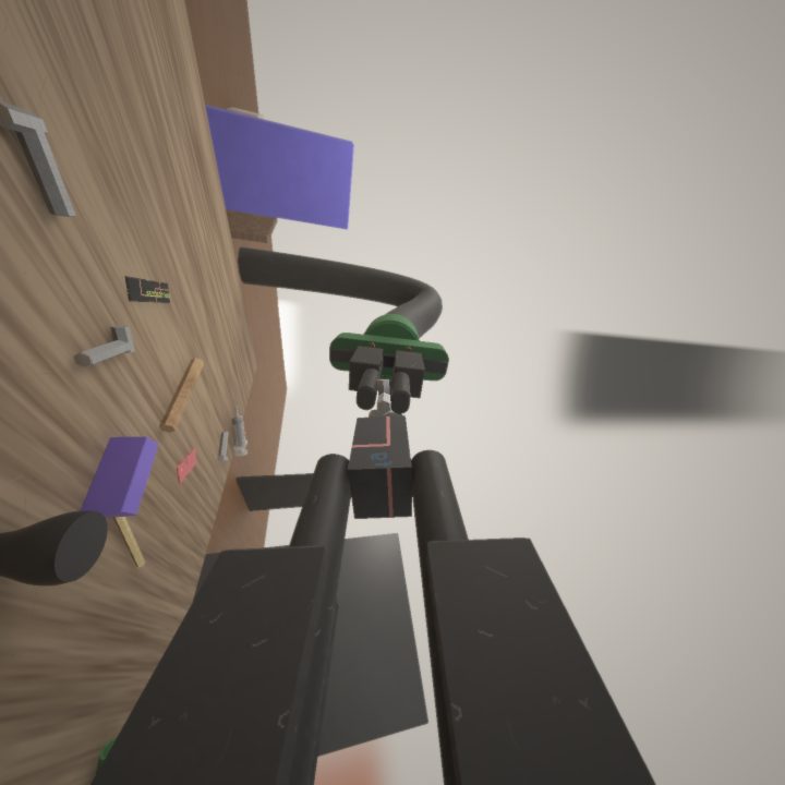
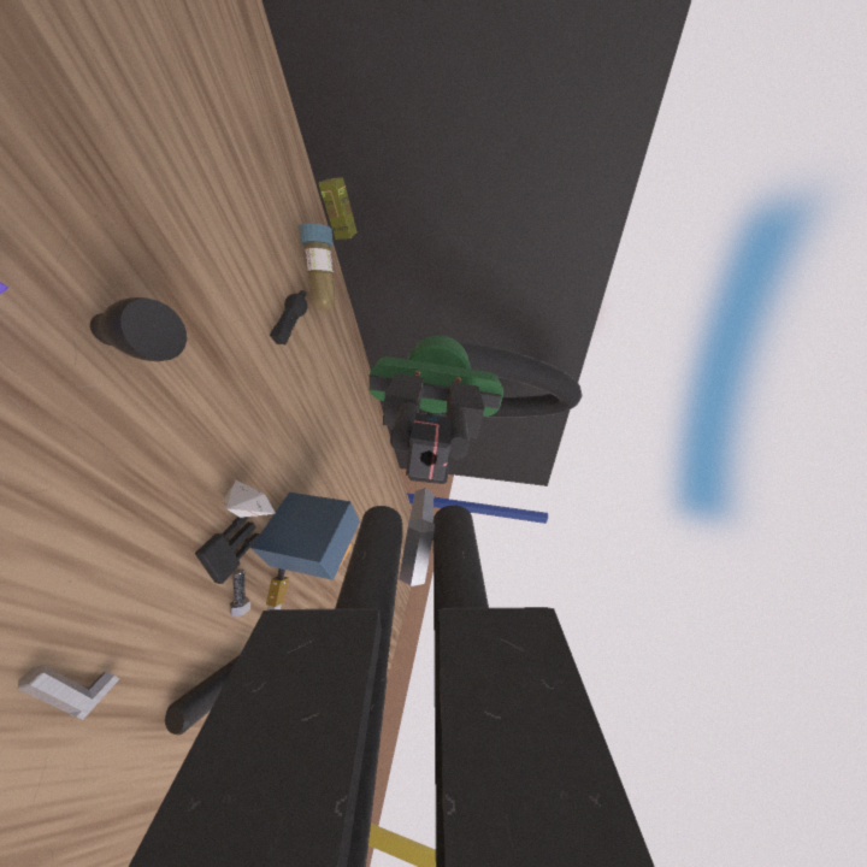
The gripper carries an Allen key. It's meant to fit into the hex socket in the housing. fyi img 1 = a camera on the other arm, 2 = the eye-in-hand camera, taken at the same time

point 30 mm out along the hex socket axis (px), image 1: [384, 407]
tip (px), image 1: [383, 407]
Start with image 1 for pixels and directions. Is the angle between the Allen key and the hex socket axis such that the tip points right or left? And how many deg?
left, 1°
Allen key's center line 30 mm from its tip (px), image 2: [419, 530]
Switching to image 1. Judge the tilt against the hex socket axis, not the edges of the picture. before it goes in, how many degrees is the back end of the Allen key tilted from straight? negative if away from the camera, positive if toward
-19°
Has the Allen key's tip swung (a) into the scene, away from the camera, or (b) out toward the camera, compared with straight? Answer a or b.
b
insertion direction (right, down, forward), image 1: [0.02, 0.44, -0.90]
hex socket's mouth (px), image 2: [428, 458]
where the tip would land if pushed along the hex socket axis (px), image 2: [428, 458]
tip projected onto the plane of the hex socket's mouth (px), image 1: [383, 440]
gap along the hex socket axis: 29.9 mm
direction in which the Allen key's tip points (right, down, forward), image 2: [0.01, -0.14, 0.99]
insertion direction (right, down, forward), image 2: [0.05, -0.46, 0.89]
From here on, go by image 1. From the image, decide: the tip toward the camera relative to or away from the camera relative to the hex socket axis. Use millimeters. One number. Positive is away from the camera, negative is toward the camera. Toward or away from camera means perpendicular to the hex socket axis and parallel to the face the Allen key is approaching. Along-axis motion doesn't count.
-0.1
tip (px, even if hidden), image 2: [423, 497]
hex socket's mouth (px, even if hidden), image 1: [383, 440]
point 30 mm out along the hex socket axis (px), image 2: [423, 497]
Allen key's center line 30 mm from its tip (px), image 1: [384, 399]
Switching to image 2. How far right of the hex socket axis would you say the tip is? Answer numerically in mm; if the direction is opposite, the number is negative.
-0.1
